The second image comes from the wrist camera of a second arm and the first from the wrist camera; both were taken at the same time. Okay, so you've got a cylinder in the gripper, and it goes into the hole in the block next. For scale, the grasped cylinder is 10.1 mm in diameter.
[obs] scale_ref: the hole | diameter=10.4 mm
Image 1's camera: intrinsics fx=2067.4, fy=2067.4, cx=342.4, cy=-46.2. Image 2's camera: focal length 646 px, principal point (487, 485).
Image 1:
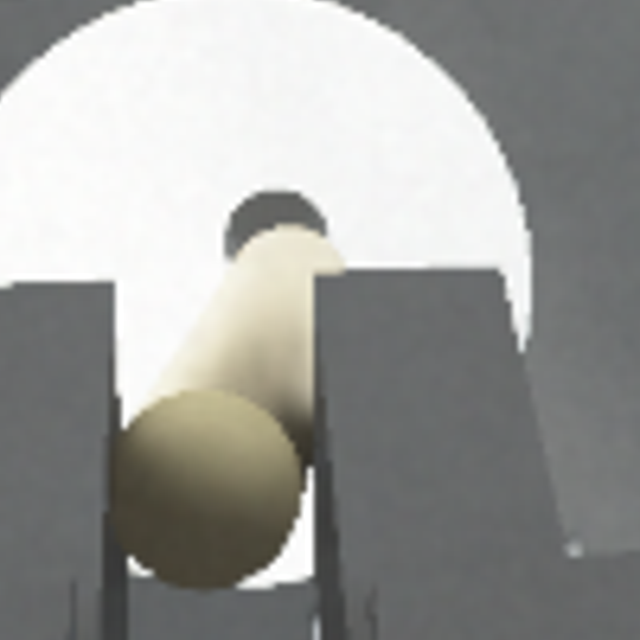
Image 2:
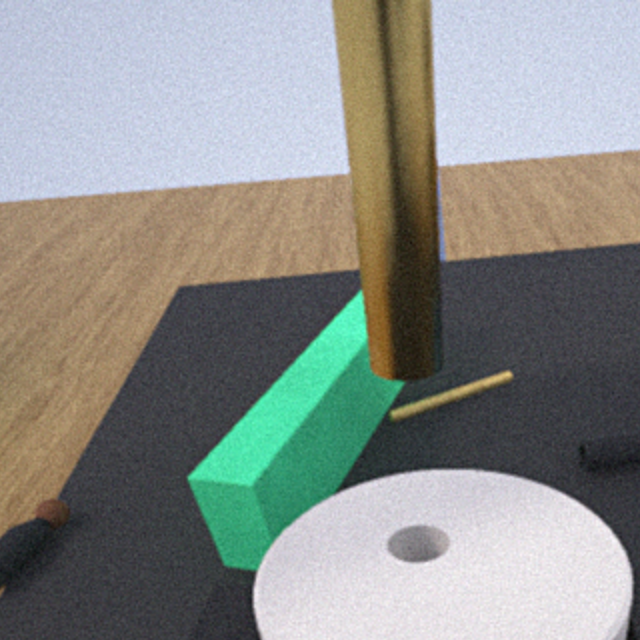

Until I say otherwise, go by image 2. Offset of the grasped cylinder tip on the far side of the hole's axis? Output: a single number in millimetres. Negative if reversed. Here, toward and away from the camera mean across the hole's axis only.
0.0

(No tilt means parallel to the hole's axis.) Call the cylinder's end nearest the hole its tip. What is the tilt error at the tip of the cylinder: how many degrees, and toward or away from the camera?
6° away from the camera
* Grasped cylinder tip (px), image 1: (289, 288)
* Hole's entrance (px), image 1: (276, 242)
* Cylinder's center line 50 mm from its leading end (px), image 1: (231, 423)
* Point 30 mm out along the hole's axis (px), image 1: (289, 289)
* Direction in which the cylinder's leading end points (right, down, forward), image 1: [0.04, 0.01, 1.00]
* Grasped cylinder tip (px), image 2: (407, 364)
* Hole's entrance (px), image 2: (418, 543)
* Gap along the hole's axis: 30.5 mm
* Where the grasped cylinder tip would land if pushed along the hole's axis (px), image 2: (418, 543)
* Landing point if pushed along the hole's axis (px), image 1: (276, 240)
